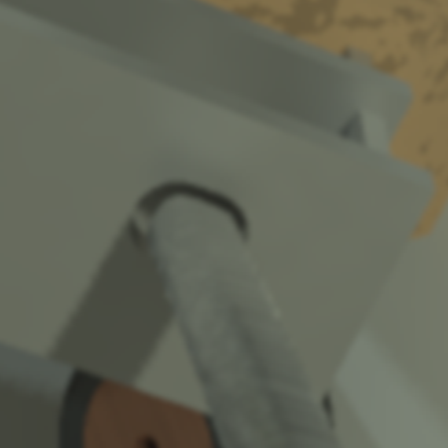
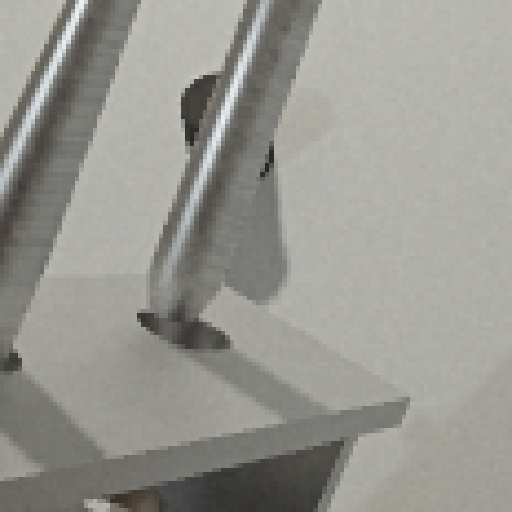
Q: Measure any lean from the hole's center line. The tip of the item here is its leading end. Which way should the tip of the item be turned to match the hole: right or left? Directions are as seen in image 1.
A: Right
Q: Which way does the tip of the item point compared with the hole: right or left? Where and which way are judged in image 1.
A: Left
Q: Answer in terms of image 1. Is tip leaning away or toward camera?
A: away
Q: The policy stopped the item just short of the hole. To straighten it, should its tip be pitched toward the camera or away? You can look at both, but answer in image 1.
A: Its tip should be pitched toward the camera.
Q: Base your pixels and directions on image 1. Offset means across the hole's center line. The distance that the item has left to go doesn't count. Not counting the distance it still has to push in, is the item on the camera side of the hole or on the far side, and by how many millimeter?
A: On the camera side, 1.9 mm.
